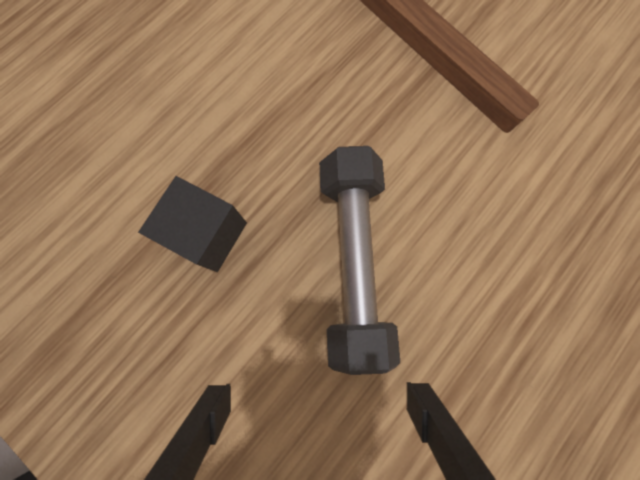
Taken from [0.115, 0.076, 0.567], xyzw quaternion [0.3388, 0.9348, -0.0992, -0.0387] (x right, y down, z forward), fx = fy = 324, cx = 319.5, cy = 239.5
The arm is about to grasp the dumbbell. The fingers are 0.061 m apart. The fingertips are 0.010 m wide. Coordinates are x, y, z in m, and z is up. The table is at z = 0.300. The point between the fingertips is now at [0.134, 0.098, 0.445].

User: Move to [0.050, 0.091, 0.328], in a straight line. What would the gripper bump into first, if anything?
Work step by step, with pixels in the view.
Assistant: Path of the gripper's tip: [318, 396] to [399, 268]
Height above the table: 0.145 m to 0.028 m
After 0.137 m, a finger hits the dumbbell at [354, 278].
Answer: The dumbbell

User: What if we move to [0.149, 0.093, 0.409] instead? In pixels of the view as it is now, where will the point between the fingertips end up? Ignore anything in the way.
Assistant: [286, 388]

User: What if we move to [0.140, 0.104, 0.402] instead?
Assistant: [317, 391]

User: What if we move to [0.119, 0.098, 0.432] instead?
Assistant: [348, 361]

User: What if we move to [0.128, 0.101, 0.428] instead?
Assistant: [333, 381]
